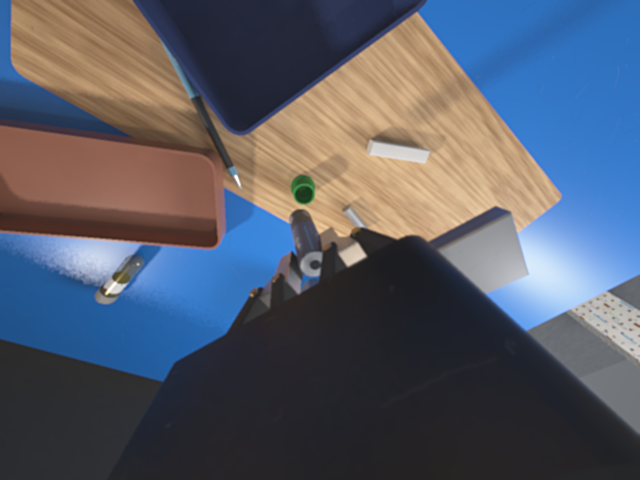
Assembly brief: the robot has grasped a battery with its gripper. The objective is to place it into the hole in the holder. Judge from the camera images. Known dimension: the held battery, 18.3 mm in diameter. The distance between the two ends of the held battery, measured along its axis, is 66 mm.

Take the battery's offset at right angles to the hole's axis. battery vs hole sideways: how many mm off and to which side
6.5 mm, left

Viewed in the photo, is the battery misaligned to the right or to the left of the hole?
Left

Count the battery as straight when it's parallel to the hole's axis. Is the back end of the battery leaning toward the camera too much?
Yes

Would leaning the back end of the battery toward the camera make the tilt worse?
Yes

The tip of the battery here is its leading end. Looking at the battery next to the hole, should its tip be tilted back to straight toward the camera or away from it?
Its tip should be tilted back toward the camera.

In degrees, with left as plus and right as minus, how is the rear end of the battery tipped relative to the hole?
-5°

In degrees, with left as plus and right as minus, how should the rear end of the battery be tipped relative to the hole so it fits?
+5°

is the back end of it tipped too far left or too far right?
right

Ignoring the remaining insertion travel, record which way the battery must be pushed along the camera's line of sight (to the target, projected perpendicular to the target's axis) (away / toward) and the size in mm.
Toward, 3.2 mm
